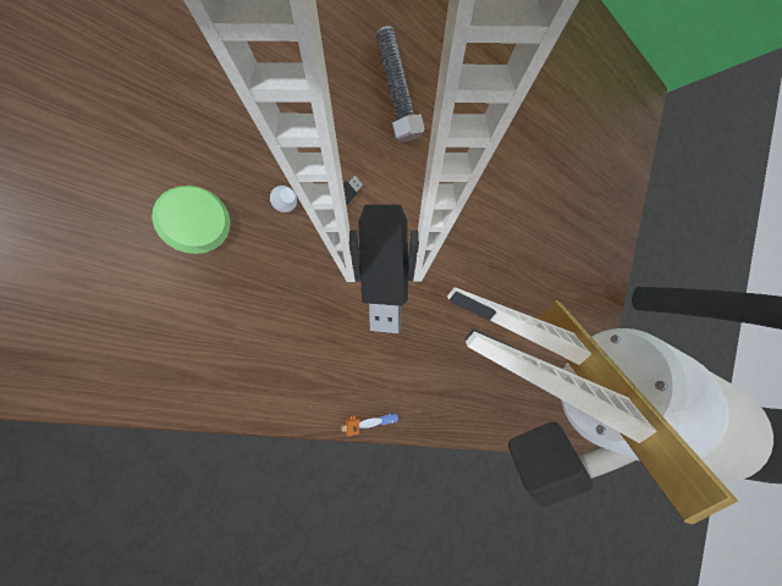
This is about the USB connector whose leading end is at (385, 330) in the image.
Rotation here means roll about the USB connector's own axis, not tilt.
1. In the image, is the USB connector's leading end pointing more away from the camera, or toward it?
away
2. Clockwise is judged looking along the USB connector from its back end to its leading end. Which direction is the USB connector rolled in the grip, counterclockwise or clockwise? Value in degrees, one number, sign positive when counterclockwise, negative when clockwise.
-18
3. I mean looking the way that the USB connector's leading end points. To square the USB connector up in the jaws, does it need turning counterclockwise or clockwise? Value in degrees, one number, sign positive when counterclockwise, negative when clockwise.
18
